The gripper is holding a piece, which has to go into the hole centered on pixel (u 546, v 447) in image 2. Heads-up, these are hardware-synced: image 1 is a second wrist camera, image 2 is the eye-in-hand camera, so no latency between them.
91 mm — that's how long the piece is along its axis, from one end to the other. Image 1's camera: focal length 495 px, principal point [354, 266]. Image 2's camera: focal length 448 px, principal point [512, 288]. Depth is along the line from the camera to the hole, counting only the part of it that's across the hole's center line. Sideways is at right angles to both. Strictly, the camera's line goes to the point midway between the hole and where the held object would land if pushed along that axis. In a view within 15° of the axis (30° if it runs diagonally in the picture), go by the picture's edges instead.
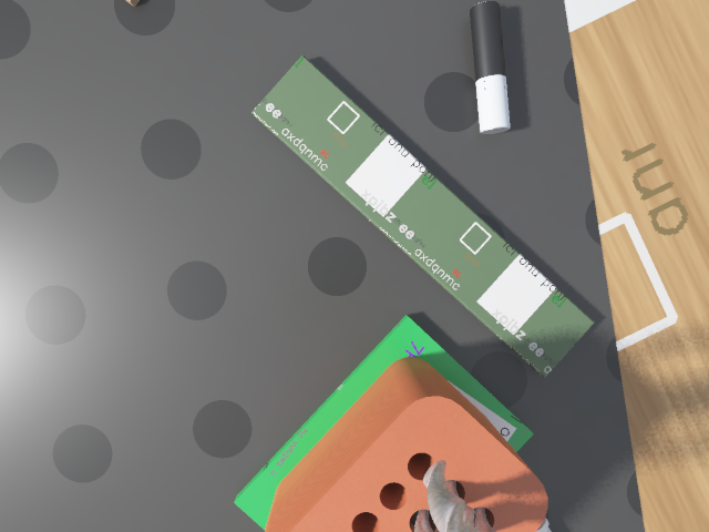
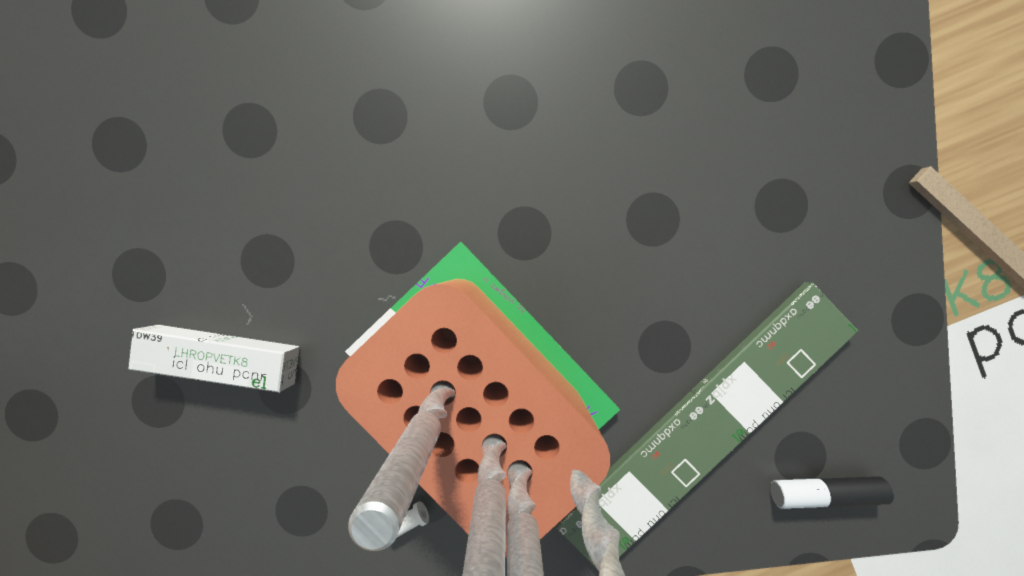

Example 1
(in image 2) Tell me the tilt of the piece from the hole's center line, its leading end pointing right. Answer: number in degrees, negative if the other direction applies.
0
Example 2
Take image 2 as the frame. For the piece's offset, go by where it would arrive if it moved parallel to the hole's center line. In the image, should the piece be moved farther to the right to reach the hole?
No
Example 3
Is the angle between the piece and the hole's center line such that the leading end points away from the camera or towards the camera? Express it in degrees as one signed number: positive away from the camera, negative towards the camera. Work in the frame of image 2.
1
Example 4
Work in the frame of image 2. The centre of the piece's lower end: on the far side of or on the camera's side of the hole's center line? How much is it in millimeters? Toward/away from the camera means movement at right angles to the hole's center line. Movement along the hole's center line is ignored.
far side, 2 mm
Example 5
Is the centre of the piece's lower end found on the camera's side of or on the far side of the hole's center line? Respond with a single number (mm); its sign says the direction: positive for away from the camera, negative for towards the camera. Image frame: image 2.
2
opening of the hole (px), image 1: [421, 466]
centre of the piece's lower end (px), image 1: [434, 472]
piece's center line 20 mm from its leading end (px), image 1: [452, 521]
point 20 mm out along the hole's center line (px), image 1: [435, 504]
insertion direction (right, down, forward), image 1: [-0.02, -0.03, 1.00]
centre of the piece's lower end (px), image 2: [582, 480]
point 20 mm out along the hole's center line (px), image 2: [553, 479]
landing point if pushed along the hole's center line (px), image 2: [571, 448]
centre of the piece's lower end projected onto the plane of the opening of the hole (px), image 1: [421, 439]
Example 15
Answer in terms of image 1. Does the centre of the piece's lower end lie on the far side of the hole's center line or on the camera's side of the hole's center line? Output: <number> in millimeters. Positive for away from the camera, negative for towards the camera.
-7
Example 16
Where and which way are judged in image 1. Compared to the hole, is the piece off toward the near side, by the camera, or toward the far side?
Toward the near side, 7 mm.
